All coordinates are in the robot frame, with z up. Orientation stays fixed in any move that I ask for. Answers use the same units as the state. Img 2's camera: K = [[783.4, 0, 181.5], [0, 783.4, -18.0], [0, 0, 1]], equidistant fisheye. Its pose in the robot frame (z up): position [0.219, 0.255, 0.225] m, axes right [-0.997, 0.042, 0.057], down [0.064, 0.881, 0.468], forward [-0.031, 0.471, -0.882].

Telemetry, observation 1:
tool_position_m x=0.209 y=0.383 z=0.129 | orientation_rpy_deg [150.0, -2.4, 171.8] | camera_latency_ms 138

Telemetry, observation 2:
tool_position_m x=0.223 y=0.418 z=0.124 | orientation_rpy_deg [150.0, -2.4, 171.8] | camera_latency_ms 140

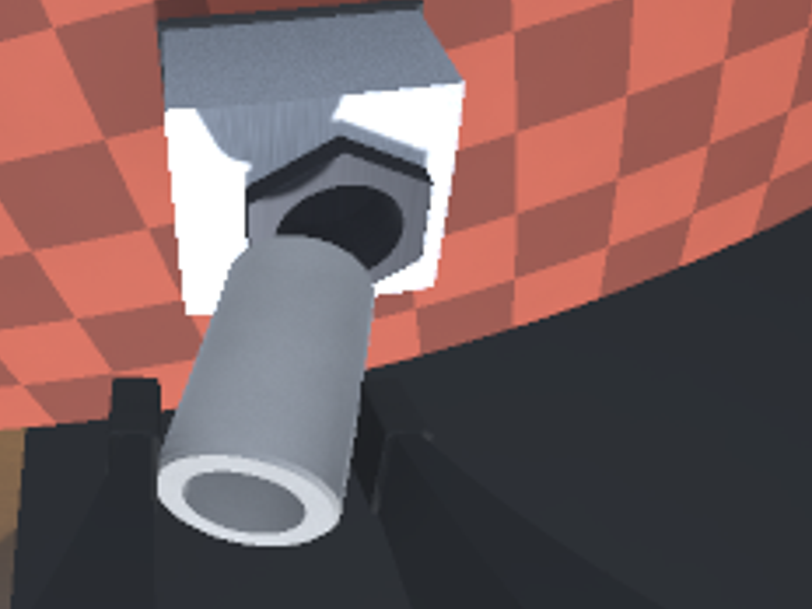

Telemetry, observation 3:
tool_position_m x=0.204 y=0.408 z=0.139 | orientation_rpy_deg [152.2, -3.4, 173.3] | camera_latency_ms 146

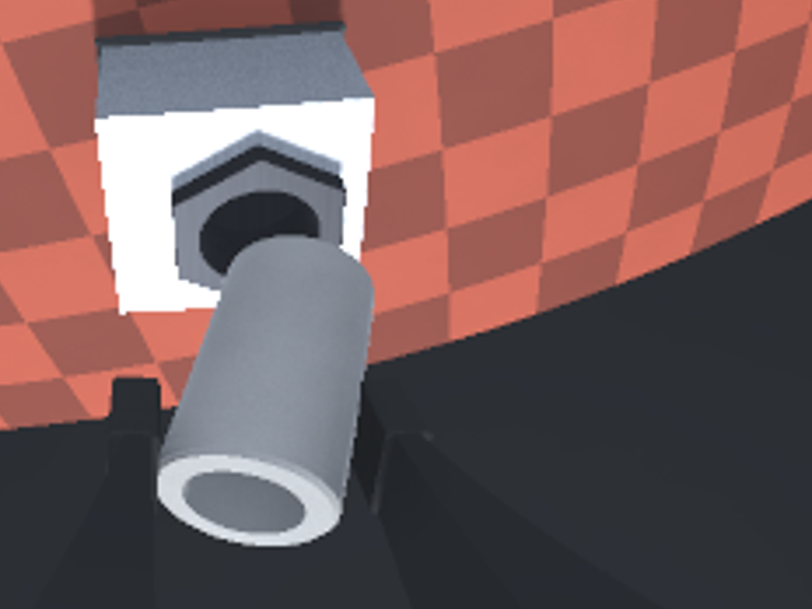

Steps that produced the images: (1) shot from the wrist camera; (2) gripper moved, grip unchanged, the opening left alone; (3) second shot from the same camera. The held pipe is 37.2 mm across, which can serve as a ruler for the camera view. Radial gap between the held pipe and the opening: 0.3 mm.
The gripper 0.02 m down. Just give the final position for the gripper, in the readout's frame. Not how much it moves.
x=0.204 y=0.408 z=0.119
